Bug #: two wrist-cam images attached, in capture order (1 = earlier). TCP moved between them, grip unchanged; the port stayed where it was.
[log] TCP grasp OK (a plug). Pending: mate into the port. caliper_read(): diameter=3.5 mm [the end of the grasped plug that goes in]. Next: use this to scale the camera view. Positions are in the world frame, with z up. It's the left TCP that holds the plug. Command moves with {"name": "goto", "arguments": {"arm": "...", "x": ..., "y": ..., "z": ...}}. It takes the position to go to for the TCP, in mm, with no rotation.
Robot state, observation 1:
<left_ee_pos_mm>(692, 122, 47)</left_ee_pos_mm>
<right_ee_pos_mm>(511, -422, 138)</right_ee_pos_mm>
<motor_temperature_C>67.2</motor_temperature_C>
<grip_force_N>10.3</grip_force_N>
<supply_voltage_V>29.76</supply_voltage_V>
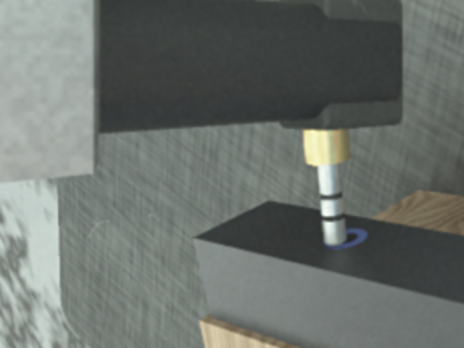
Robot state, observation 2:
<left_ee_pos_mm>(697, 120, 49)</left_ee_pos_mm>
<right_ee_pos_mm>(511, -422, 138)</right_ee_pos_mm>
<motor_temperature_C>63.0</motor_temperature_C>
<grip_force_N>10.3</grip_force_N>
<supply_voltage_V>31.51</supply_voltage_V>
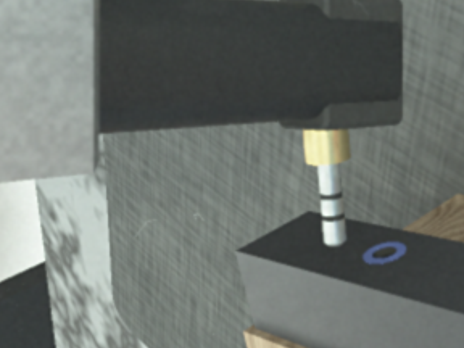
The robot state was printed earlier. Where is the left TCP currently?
(697, 120, 49)
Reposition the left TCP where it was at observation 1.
{"name": "goto", "arguments": {"arm": "left", "x": 692, "y": 122, "z": 47}}
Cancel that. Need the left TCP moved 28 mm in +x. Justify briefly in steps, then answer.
Now at (697, 120, 49)
Move by (28, 0, 0)
x: 697 + 28 = 725
y: 120 + 0 = 120
z: 49 + 0 = 49
Answer: {"name": "goto", "arguments": {"arm": "left", "x": 725, "y": 120, "z": 49}}
